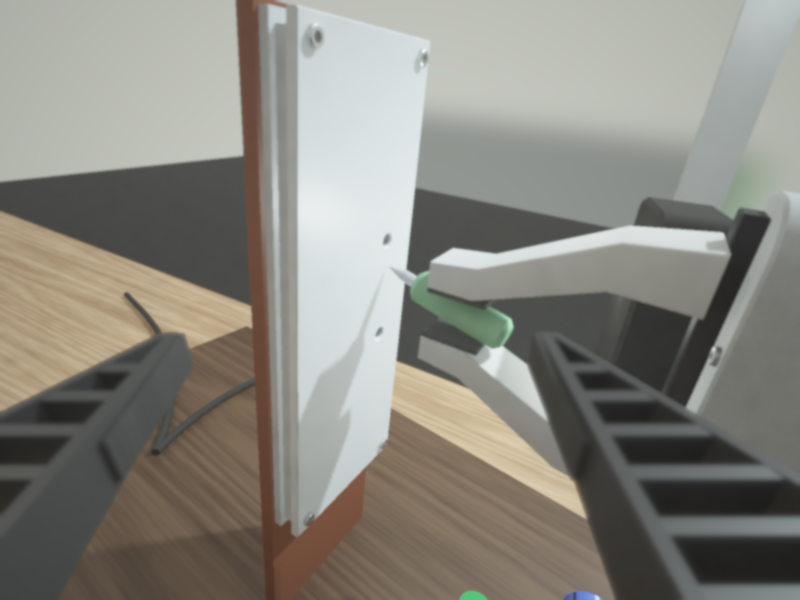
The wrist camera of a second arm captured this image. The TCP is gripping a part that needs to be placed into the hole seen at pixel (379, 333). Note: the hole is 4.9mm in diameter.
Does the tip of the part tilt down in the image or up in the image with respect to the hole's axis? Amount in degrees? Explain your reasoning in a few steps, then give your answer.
Tip at (389, 266)
50 mm back along its center line: (506, 337)
If it were straight, that would be at (517, 307)
The difference has a component of 30.5 px down in the image
At about 3.0 px/mm, that's 30.5 / 3.0 = 10.2 mm
Its rear end leans asin(10.2 / 50) = 12° that way, so its tip points up in the image
Answer: Up, 12°
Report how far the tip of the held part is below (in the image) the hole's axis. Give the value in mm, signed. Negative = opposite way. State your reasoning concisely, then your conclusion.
Tip at (389, 266), hole at (379, 333)
Gap along the axis ≈ 1.3 mm
Pushed straight in, it lands at (386, 265)
Its miss has a component of 66.2 px up in the image
Scale that way ≈ 2.56 px/mm
Offset = 66.2 / 2.56 = 25.9 mm
Answer: -25.9
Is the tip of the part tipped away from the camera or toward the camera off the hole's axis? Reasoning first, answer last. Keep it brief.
If it were straight, the part would be seen about 61° from end-on
It's seen about 67° from end-on
Its rear end leans 67 - 61 = 6° away from the camera, so its tip points toward the camera
Answer: Toward
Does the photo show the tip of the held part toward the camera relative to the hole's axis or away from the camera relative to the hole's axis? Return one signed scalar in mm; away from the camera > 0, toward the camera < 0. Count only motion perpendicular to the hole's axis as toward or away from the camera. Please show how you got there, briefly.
Tip at (389, 266), hole at (379, 333)
Gap along the axis ≈ 1.3 mm
Pushed straight in, it lands at (386, 265)
Its miss has a component of 16.1 px toward the camera
Scale that way ≈ 1.21 px/mm
Offset = 16.1 / 1.21 = 13.3 mm
Answer: -13.3
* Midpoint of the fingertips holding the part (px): (435, 303)
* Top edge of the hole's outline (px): (381, 328)
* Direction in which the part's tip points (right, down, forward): [-0.80, -0.50, 0.33]
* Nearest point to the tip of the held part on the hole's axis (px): (381, 334)
